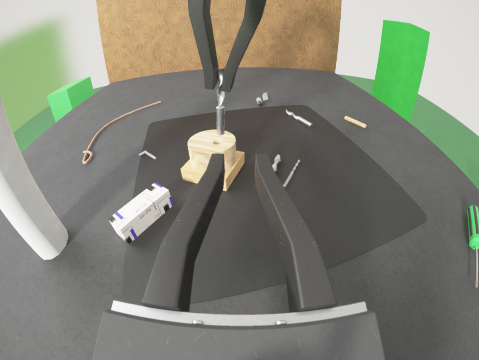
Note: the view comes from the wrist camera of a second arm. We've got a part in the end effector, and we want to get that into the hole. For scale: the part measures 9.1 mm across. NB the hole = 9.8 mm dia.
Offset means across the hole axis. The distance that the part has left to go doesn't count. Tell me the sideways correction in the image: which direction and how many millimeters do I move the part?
Left, 4.5 mm
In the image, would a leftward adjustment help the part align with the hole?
Yes
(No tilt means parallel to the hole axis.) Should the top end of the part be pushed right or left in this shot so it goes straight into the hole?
Left.
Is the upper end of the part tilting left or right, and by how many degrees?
Right, 3 degrees
